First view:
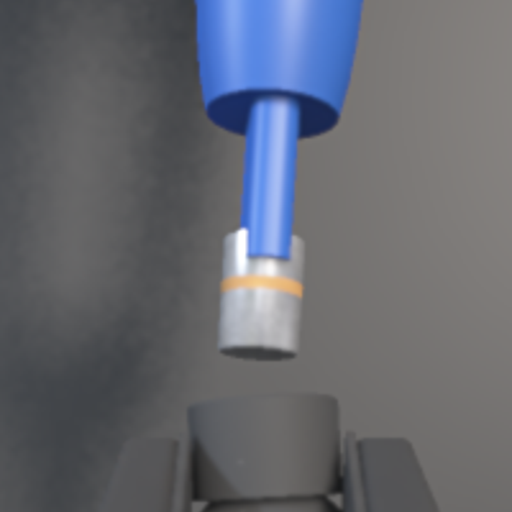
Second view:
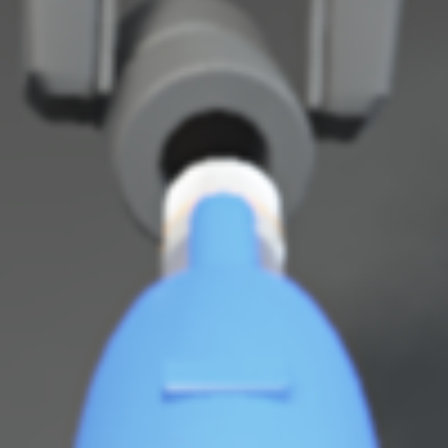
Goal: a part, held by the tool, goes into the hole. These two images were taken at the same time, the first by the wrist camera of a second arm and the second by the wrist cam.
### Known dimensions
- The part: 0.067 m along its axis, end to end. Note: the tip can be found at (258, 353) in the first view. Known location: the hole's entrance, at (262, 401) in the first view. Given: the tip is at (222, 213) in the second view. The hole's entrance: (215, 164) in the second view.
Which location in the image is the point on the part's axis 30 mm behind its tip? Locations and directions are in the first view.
(273, 91)
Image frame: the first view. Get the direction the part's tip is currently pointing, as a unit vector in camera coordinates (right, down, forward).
[-0.06, 1.00, -0.06]
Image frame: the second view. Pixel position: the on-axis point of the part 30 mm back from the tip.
(224, 382)
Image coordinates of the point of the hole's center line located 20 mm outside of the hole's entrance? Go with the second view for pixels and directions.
(247, 250)
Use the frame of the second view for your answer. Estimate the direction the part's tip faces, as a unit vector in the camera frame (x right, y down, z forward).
[-0.01, -0.52, 0.86]
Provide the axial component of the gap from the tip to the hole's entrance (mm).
5.6 mm
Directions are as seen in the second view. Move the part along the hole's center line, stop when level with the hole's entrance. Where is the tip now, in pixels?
(214, 190)
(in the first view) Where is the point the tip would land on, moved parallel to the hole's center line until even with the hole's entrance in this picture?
(260, 403)
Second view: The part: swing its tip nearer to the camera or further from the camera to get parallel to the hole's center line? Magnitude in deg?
0°
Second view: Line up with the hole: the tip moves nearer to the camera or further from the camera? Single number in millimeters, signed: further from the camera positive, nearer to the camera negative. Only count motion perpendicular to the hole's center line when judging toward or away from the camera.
-2.1
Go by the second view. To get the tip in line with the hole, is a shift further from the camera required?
No
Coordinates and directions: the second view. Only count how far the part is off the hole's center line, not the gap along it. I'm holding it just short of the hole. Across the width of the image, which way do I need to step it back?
To the right.
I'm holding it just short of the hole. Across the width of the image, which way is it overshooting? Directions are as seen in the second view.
To the left.
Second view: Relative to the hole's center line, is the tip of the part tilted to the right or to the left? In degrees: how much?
Right, 7°
